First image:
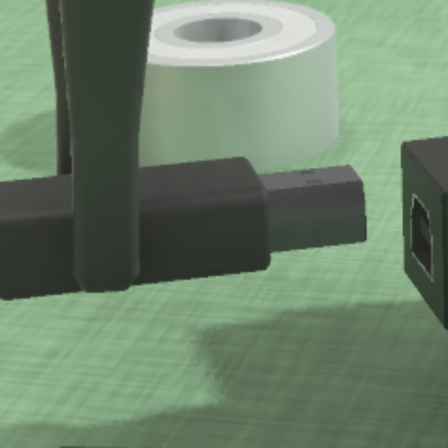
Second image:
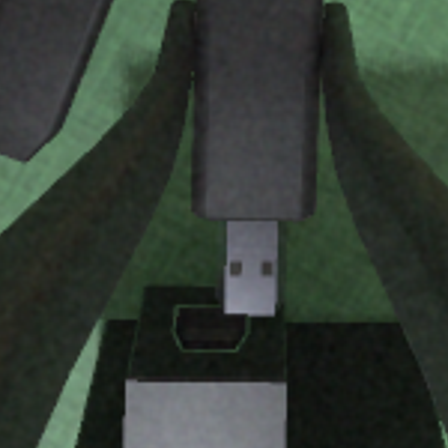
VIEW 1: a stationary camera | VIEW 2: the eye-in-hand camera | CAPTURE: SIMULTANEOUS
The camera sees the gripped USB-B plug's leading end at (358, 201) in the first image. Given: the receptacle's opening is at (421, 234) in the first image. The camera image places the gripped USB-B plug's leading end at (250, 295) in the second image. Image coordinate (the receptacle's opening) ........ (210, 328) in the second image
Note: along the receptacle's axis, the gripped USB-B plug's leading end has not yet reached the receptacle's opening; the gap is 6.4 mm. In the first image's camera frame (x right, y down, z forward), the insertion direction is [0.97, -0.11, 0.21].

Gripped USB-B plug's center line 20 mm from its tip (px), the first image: (191, 219)
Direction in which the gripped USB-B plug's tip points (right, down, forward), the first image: [0.97, -0.10, 0.21]
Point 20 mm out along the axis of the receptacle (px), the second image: (215, 168)
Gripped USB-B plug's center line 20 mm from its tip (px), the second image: (255, 130)
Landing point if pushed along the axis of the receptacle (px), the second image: (249, 347)
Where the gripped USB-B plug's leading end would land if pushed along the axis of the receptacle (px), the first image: (410, 194)

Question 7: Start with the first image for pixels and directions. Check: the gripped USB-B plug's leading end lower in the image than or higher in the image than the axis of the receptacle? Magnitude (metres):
0.005 m higher

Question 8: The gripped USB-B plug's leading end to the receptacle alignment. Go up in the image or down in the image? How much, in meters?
0.005 m down

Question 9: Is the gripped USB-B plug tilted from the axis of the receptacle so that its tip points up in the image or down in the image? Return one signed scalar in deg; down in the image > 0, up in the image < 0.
1

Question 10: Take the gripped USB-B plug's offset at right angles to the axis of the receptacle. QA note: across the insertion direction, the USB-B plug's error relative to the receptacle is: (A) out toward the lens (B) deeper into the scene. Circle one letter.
B
